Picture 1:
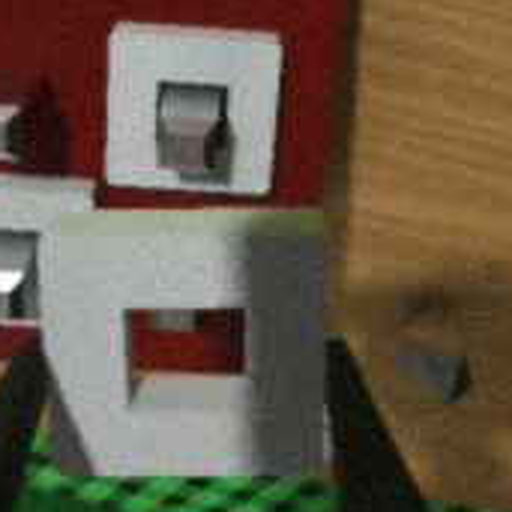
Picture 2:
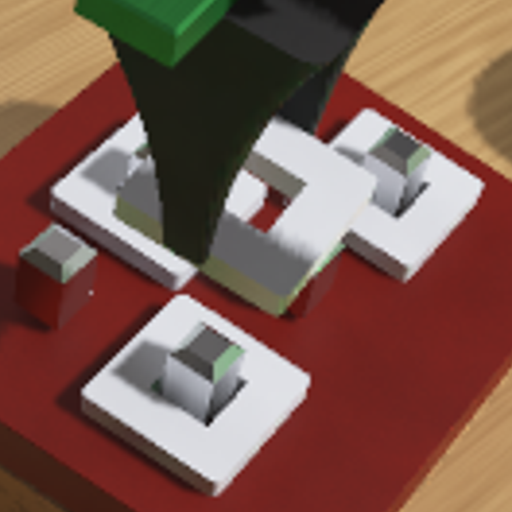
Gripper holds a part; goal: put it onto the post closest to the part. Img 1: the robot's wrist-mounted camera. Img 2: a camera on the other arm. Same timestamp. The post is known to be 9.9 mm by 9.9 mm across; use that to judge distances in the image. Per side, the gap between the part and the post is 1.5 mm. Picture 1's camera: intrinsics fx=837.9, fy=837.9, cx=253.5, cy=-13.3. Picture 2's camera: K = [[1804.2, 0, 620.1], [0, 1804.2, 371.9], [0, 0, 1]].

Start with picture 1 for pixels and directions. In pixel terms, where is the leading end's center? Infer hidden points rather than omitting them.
[189, 327]

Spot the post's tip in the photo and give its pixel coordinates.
[186, 150]

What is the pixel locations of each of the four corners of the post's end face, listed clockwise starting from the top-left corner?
[169, 133], [204, 135], [202, 167], [167, 165]

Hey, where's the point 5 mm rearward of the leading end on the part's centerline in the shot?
[185, 356]

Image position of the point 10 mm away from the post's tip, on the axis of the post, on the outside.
[181, 181]

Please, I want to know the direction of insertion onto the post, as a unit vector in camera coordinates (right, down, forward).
[0.00, -0.30, 0.95]

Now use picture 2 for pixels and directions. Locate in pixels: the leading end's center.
[244, 207]

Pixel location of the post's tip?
[208, 345]

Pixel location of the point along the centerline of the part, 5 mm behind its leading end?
[251, 188]

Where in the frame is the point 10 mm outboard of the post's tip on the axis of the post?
[216, 313]

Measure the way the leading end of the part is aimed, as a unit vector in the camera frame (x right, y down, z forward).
[-0.36, 0.52, 0.77]

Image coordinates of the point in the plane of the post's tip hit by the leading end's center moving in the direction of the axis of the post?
[206, 365]

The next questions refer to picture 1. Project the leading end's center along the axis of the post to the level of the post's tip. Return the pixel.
[209, 140]

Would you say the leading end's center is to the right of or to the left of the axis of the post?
right

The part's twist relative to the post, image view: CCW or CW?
CCW

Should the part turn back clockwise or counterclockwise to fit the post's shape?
clockwise

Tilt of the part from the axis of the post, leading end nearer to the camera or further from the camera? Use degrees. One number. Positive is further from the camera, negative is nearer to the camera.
3.0

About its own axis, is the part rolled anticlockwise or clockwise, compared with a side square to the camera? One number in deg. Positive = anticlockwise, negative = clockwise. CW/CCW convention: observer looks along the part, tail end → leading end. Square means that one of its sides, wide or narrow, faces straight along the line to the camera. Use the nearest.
6.6

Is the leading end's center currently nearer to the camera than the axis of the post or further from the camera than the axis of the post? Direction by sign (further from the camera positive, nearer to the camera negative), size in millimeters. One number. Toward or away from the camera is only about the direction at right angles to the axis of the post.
-2.4
